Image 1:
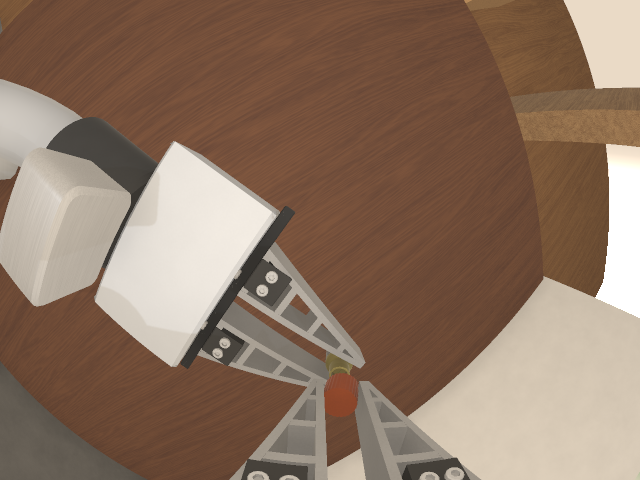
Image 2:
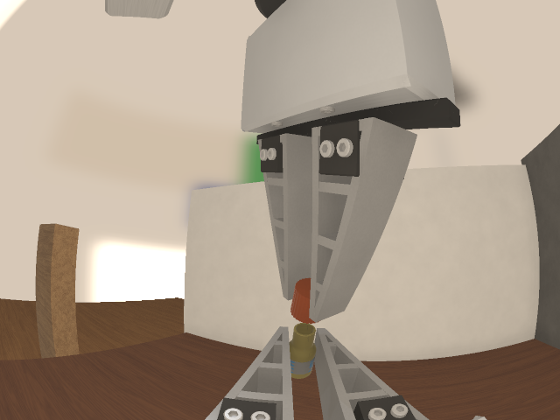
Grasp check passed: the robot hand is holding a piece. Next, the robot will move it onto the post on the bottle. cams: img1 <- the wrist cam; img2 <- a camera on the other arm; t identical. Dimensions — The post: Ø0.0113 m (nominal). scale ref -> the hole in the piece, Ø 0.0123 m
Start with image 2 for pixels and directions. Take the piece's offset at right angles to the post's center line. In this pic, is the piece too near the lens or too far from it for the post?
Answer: Too far

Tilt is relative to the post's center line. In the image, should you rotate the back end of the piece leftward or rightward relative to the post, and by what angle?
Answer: Leftward, 4°

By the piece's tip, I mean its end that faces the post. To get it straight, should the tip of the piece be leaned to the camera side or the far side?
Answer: Lean it 6° to the camera side.

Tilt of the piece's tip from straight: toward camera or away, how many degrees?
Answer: Away, 6°

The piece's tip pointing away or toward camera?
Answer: away
